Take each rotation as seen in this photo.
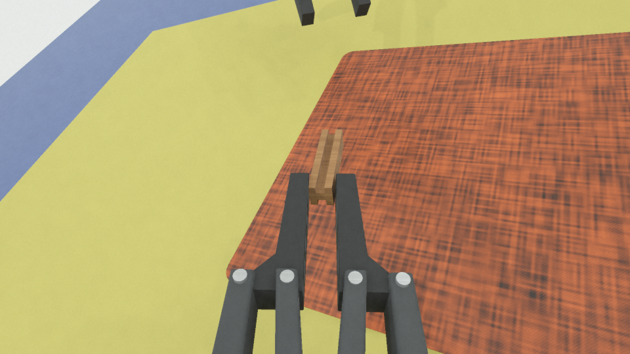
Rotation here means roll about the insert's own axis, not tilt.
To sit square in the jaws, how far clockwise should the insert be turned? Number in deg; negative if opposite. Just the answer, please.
+7
